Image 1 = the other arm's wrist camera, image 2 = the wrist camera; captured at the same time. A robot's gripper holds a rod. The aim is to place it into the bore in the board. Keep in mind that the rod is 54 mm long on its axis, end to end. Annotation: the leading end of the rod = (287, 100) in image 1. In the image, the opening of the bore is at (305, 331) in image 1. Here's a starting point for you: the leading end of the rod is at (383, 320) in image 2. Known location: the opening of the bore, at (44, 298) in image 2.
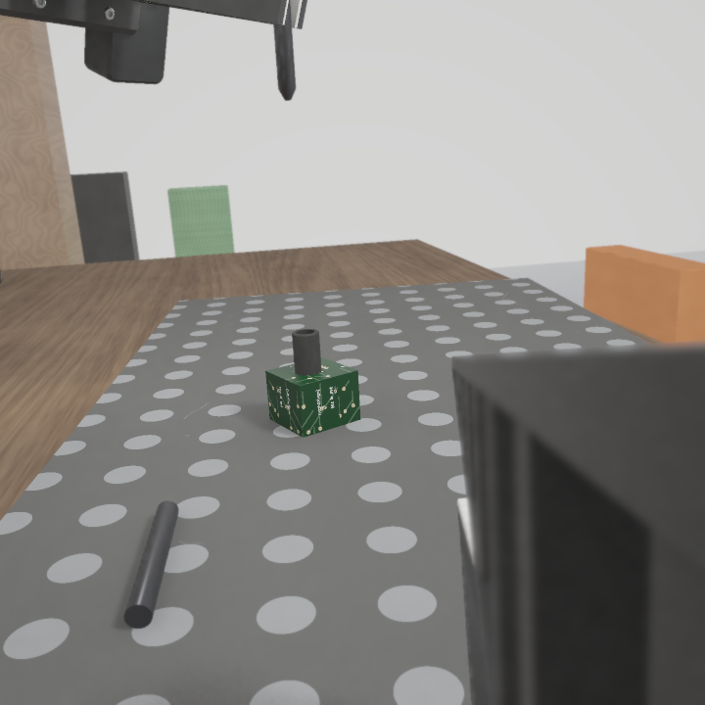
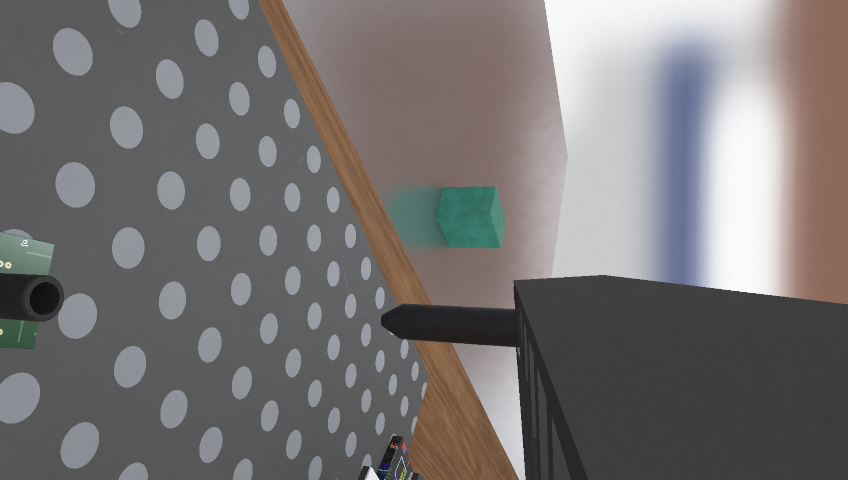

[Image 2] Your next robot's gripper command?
It's lined up and straight, so slide it straight in.
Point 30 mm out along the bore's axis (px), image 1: (299, 254)
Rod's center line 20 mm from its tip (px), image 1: (283, 38)
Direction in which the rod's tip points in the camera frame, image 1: [0.05, 0.96, 0.27]
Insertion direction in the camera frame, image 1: [0.05, 0.96, 0.28]
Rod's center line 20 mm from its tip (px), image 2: (491, 326)
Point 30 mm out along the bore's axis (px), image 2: (148, 304)
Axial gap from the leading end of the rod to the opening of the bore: 84 mm
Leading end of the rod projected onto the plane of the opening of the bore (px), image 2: (44, 298)
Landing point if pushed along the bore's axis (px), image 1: (305, 331)
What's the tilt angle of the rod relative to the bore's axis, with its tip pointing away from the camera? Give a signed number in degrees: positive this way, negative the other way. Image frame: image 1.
0
